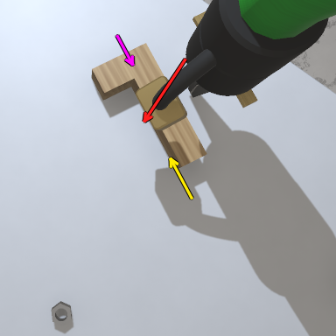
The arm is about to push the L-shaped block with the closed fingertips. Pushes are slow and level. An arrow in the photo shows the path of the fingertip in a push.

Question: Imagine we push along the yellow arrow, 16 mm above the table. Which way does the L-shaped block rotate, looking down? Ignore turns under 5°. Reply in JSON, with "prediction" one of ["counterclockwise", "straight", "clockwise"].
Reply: {"prediction": "straight"}
